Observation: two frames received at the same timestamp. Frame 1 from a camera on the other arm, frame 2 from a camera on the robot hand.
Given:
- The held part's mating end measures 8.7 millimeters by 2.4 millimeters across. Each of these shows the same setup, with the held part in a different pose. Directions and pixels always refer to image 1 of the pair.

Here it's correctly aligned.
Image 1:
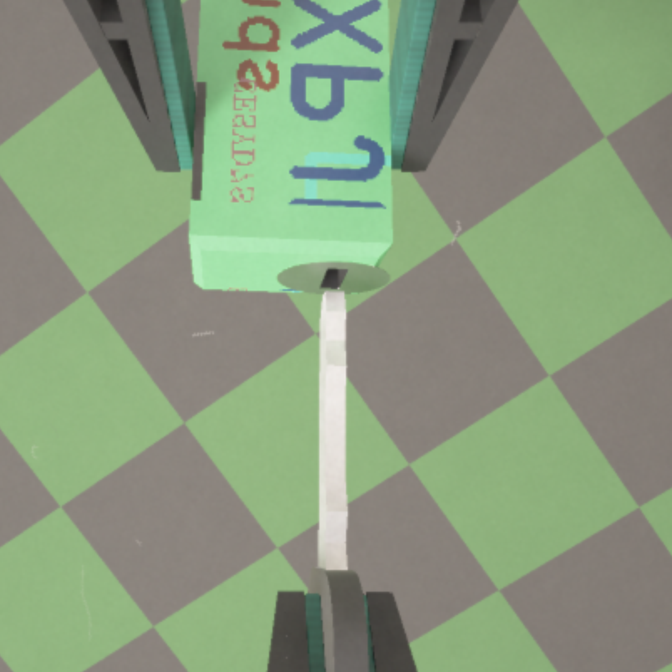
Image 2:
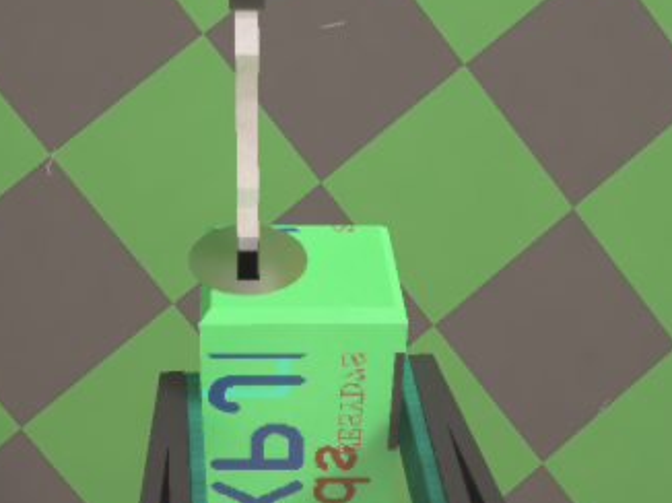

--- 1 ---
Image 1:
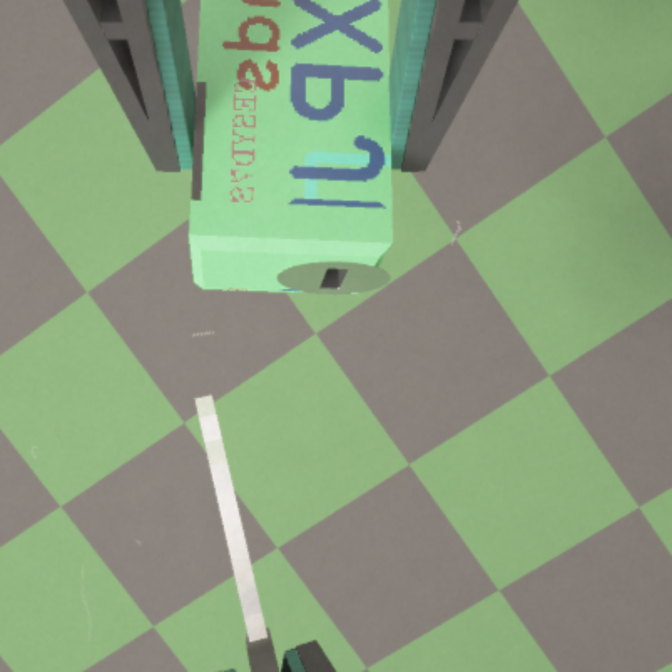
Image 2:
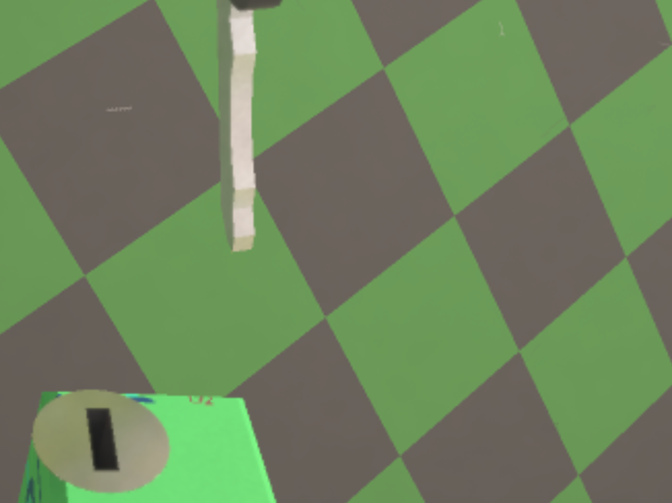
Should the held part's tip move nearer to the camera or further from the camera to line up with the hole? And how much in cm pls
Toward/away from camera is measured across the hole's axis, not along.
1.85 cm nearer
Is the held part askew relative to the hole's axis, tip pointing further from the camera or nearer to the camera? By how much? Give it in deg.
1° nearer
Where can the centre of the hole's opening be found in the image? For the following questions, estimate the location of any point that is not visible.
(333, 278)
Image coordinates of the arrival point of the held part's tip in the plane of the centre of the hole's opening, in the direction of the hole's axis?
(207, 311)
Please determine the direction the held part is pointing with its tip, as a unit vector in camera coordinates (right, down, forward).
[-0.25, -0.94, 0.22]

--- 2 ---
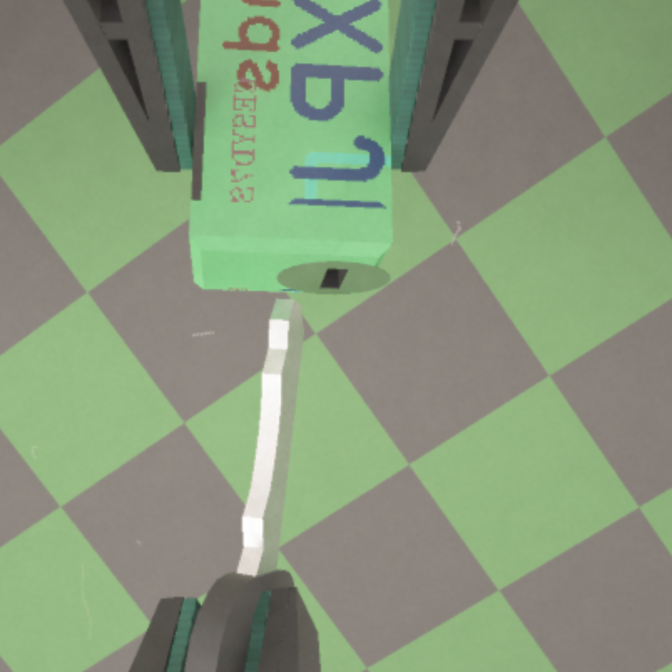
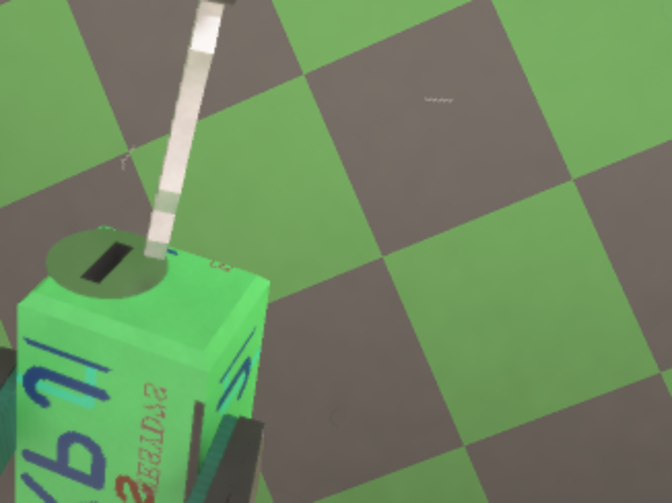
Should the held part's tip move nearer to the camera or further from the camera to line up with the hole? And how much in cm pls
0.03 cm nearer
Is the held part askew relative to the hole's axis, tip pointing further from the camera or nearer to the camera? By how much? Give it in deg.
4° nearer
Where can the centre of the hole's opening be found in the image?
(333, 278)
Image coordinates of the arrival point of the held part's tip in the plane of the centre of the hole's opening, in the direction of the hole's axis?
(288, 279)
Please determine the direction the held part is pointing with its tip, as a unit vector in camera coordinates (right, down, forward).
[0.12, -0.98, 0.18]

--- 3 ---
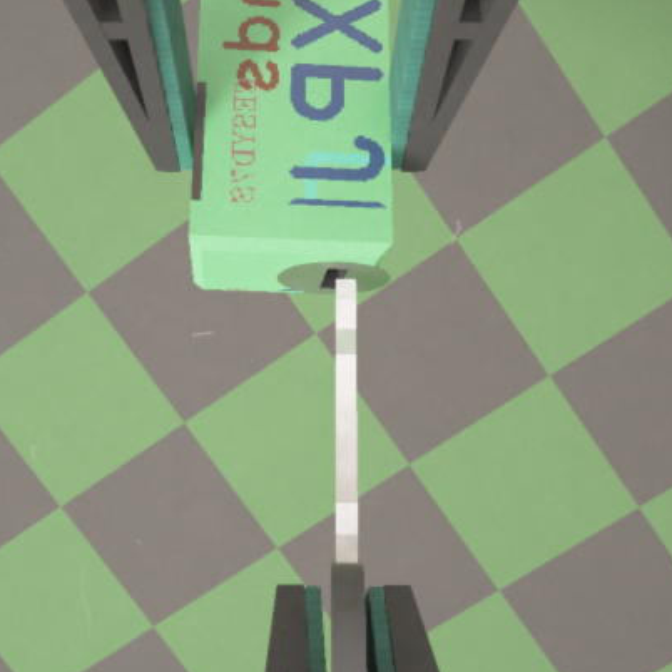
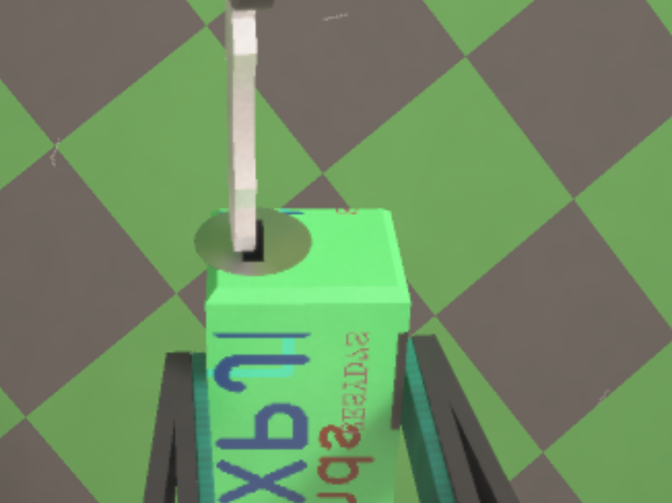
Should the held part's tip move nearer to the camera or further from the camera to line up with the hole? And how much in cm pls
0.23 cm further
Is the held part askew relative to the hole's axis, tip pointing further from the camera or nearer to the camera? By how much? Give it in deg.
0°
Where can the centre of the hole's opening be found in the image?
(333, 278)
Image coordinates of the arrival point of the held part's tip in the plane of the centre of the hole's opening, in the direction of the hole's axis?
(345, 273)
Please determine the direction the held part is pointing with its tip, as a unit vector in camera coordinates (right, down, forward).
[0.01, -0.97, 0.26]

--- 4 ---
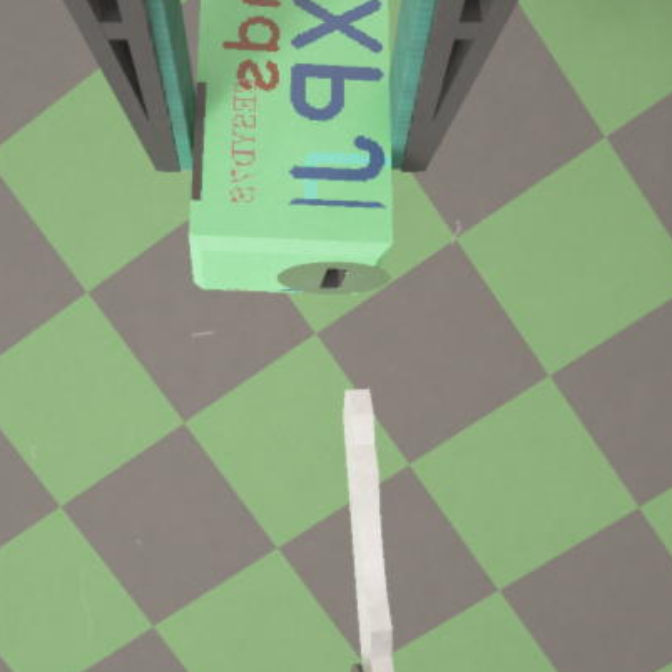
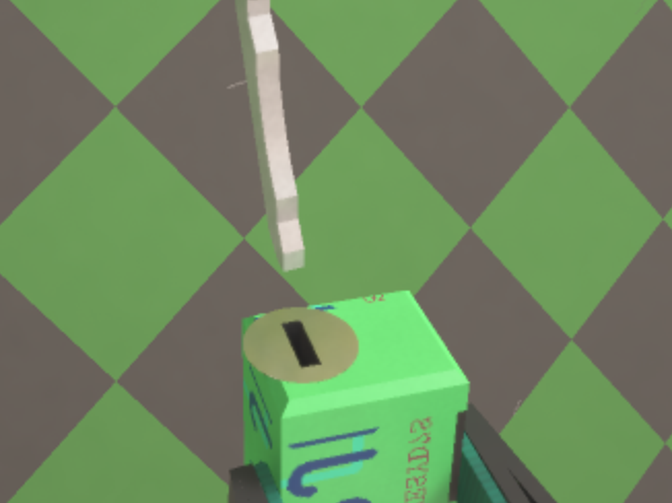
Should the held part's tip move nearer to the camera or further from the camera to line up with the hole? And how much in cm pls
0.30 cm further
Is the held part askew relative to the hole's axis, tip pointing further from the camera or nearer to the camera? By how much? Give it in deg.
9° nearer
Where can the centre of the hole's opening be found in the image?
(333, 278)
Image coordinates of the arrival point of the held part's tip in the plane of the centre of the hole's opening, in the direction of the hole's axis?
(356, 271)
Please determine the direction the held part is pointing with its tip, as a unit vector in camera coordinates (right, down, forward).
[-0.07, -0.99, 0.11]

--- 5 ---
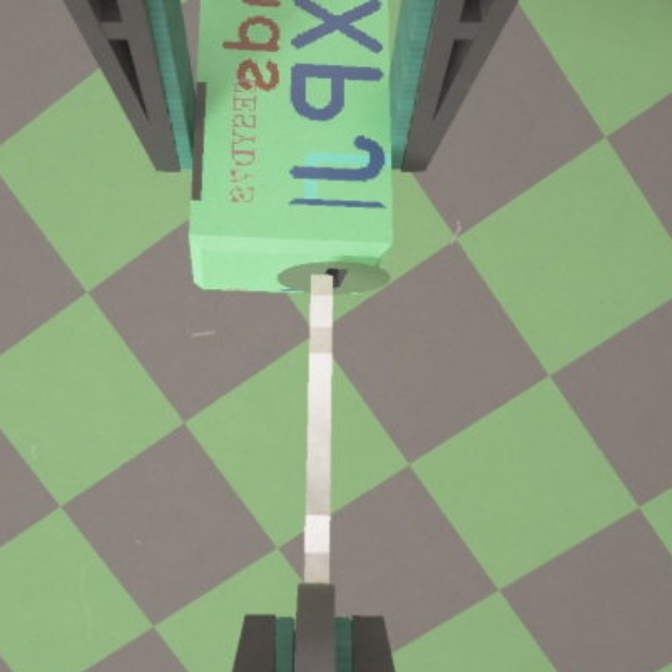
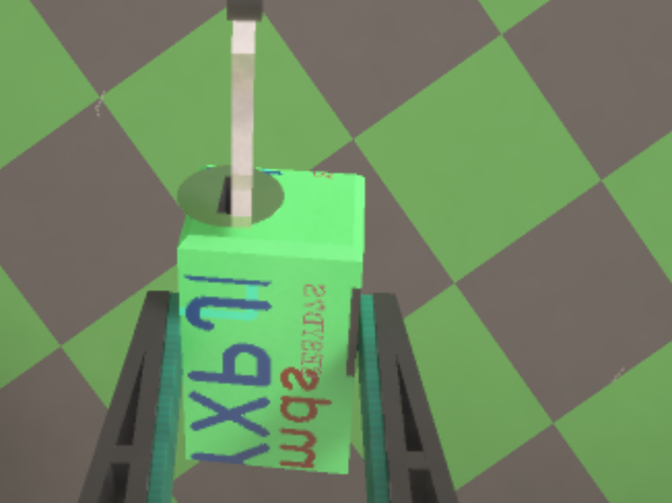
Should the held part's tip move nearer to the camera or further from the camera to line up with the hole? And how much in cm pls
1.02 cm further
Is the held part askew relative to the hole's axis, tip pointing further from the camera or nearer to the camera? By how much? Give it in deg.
5° further
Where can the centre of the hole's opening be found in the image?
(333, 278)
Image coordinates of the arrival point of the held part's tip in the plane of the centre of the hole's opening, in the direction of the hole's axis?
(322, 253)
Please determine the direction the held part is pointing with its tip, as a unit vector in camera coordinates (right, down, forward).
[0.03, -0.94, 0.35]
